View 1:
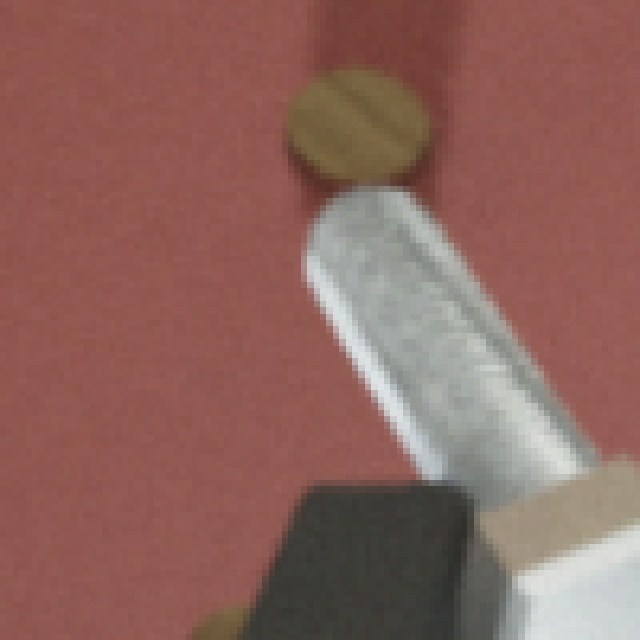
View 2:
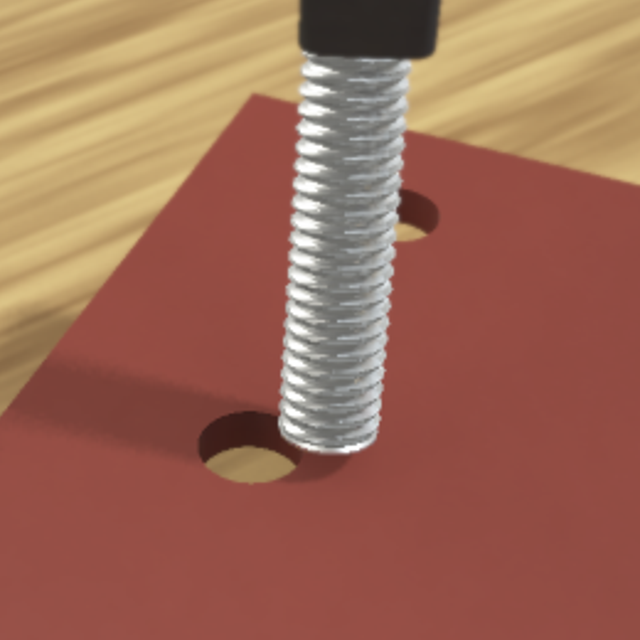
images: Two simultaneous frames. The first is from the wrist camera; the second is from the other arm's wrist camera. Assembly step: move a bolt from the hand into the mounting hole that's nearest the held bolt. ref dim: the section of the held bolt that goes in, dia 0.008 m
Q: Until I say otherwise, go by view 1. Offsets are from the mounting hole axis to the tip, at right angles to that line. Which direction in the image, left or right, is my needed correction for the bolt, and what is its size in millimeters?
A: Left, 1 mm

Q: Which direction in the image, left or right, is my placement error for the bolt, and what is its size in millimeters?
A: Right, 1 mm

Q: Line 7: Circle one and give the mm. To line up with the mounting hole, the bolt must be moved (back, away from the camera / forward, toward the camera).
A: Forward, toward the camera, 6 mm

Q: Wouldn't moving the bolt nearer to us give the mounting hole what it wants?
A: Yes

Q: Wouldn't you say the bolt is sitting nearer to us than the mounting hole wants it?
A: No

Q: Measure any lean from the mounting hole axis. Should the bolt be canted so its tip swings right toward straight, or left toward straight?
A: Right

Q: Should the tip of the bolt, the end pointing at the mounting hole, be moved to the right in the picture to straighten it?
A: Yes

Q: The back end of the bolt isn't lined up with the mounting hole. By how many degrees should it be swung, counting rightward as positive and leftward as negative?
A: -13°
